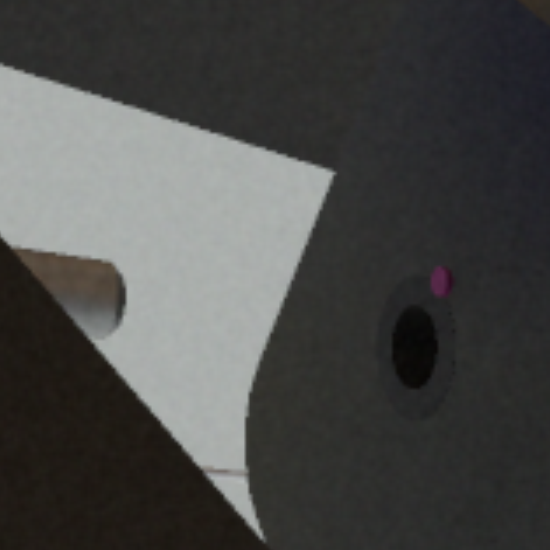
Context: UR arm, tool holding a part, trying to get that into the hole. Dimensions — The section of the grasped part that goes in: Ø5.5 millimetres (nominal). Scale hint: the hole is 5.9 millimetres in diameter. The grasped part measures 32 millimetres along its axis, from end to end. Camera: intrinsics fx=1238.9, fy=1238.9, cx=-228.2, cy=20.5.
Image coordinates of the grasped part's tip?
(117, 302)

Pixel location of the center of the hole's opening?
(414, 346)

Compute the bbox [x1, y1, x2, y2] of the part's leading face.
[108, 274, 125, 329]

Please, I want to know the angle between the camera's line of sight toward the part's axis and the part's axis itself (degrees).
73°

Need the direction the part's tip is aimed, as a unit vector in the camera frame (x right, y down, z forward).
[0.99, 0.15, 0.01]

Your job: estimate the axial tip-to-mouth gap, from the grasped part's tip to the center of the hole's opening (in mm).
21.4 mm

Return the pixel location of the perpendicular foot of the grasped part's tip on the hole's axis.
(117, 302)

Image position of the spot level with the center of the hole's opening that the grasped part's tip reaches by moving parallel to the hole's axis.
(413, 346)
